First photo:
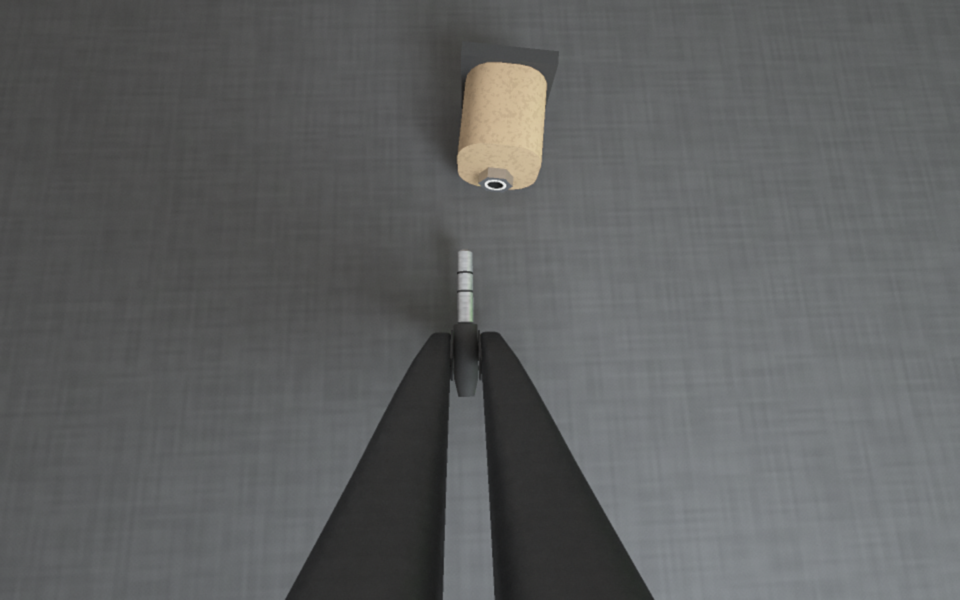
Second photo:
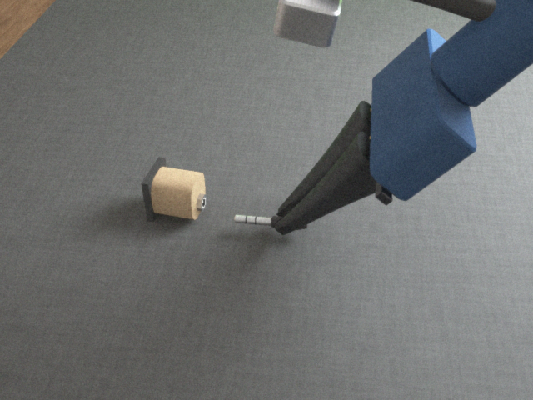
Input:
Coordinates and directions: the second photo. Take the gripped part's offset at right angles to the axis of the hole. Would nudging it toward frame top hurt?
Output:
No

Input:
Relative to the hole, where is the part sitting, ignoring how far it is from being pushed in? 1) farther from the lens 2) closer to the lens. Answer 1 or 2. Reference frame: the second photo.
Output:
2

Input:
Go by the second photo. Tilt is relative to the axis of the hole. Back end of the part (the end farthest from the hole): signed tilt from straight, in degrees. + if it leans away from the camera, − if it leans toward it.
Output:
4°

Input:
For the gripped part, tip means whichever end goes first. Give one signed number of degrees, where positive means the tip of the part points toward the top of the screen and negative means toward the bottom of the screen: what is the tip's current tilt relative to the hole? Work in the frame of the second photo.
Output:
-5
